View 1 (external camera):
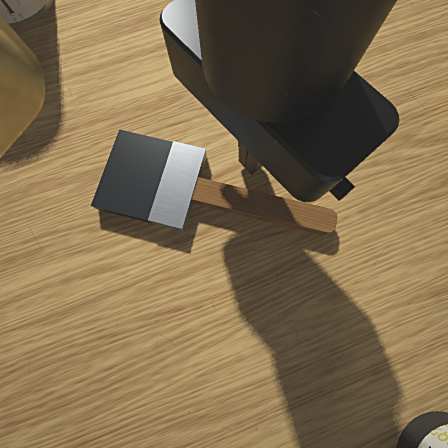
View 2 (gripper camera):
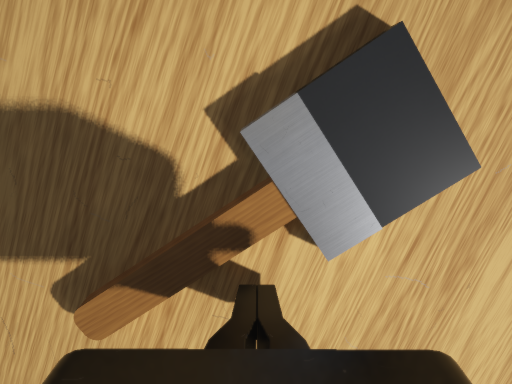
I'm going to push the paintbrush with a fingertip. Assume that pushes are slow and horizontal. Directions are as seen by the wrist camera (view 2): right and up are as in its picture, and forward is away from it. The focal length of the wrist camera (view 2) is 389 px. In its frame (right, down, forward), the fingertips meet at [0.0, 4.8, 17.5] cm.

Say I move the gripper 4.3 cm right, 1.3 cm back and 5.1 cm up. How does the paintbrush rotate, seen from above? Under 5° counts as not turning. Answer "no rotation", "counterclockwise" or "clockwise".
counterclockwise

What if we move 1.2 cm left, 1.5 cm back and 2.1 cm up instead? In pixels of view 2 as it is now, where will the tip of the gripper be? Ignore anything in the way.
[226, 257]

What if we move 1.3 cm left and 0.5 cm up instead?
[227, 289]

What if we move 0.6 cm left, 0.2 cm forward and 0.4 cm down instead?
[243, 306]
